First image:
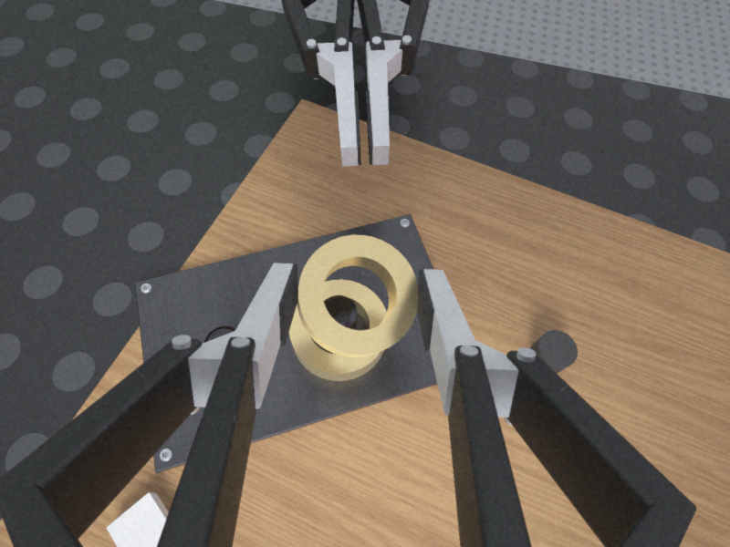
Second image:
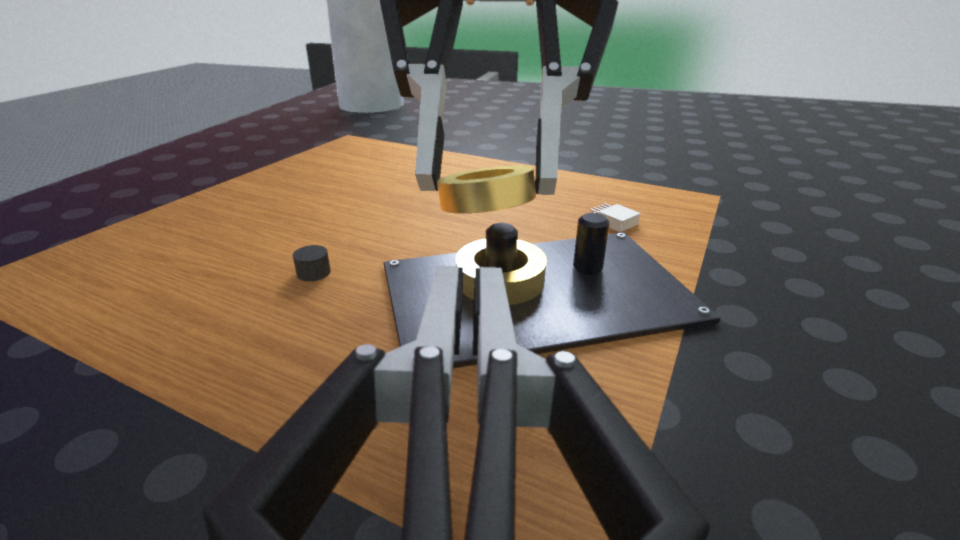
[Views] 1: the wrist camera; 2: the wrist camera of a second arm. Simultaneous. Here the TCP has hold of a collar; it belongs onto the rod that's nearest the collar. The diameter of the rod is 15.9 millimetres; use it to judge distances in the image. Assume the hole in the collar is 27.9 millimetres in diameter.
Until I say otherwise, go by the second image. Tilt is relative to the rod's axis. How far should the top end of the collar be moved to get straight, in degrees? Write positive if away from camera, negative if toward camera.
-12°
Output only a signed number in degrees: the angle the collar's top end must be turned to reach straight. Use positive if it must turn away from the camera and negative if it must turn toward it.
-12
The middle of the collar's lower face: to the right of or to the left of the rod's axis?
left
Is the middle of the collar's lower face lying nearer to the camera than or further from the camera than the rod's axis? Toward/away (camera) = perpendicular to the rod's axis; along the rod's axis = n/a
further
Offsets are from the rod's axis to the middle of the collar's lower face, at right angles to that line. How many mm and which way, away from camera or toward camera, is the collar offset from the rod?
0.7 mm away from the camera.
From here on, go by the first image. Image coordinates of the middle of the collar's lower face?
(354, 299)
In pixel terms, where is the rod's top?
(338, 310)
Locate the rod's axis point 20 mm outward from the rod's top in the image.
(337, 290)
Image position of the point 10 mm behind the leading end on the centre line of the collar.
(358, 294)
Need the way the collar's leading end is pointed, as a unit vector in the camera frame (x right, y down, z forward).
[-0.18, 0.25, 0.95]
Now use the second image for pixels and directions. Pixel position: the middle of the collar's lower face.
(488, 202)
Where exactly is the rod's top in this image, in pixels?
(501, 227)
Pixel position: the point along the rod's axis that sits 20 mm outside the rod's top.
(502, 189)
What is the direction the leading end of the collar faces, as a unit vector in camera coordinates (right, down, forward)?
[0.13, 0.94, 0.31]
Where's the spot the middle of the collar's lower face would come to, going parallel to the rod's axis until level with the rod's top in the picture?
(488, 226)
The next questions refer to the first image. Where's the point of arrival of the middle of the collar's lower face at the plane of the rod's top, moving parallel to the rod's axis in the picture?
(354, 311)
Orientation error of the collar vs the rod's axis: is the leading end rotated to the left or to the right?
left
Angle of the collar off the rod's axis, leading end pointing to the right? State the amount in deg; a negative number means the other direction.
-8
